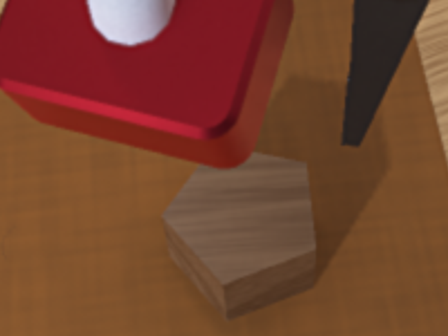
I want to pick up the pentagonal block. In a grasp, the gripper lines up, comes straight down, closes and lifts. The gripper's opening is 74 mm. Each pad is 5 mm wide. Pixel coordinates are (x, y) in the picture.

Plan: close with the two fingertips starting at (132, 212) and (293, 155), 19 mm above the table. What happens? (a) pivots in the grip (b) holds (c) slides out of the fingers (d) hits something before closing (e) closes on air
c
